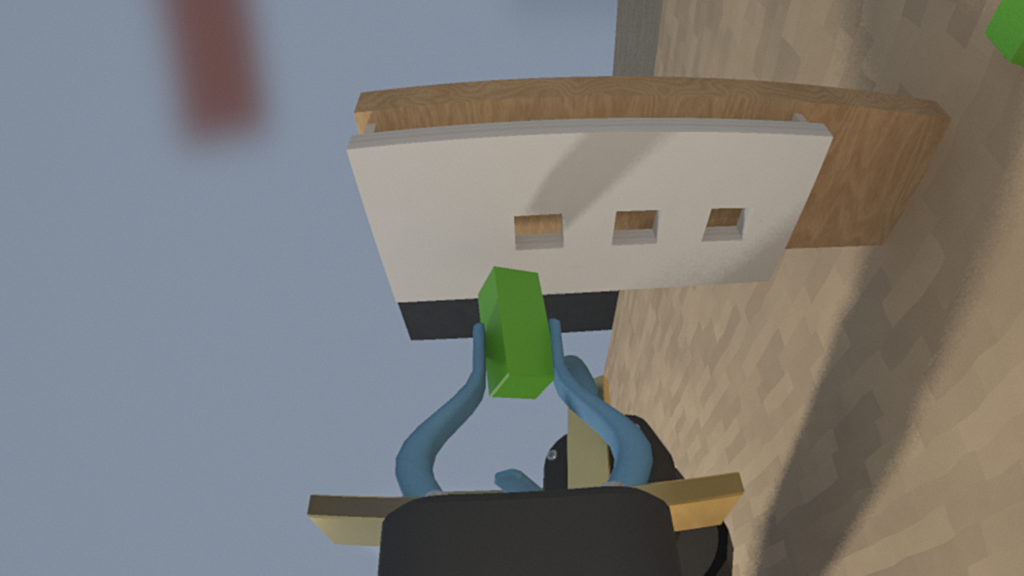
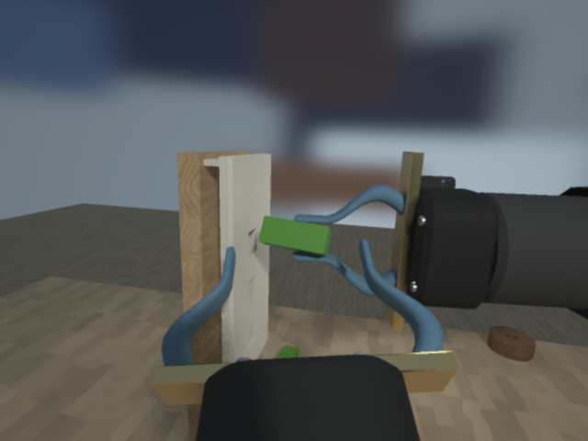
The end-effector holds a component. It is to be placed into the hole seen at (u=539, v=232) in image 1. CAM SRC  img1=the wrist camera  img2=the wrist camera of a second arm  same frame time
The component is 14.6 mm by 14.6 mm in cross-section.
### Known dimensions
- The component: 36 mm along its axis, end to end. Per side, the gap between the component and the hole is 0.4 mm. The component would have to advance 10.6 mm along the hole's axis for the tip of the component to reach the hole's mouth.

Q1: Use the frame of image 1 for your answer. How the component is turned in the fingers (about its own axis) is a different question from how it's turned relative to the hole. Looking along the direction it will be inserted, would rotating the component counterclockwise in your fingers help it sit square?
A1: Yes
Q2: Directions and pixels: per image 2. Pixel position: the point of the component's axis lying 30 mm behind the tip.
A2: [316, 240]
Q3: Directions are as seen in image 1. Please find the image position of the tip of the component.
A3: [507, 282]
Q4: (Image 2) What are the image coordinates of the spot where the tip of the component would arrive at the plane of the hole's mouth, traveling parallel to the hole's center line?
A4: [246, 228]
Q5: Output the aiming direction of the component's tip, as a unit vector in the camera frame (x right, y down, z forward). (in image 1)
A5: [-0.12, -0.80, 0.58]
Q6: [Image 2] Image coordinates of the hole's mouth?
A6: [252, 241]
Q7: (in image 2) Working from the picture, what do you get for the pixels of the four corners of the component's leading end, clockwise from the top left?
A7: [264, 216], [270, 221], [265, 243], [258, 240]
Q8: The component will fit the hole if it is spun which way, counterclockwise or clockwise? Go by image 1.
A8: counterclockwise
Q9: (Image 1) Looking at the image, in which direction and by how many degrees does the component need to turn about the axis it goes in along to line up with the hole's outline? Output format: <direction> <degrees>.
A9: counterclockwise 24
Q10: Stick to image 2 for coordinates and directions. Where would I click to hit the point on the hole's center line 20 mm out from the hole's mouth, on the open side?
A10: [284, 245]
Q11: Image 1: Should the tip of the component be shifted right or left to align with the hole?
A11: Right
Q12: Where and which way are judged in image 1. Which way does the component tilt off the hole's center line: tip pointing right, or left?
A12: Left
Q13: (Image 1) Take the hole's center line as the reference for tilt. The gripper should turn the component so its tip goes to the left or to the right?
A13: So the tip goes to the right.
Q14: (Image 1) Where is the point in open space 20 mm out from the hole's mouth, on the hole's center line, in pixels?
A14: [544, 282]
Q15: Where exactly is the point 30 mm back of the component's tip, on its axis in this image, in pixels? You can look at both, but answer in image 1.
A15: [519, 367]
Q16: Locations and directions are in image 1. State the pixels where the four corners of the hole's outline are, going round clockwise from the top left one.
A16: [513, 216], [565, 213], [563, 248], [515, 250]
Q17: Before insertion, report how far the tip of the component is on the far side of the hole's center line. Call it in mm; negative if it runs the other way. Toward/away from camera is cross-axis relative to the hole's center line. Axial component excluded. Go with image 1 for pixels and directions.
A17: +10.4
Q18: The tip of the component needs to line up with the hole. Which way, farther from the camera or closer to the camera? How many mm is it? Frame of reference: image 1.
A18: Closer, 10.4 mm
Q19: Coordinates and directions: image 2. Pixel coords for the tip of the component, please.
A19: [264, 230]
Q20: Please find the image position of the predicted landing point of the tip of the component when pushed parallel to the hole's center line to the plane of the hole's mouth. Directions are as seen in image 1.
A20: [506, 257]
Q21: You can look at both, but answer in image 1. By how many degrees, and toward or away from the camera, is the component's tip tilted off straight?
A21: 3 degrees, toward the camera.
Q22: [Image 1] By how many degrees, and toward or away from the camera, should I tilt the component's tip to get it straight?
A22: 3 degrees, away from the camera.
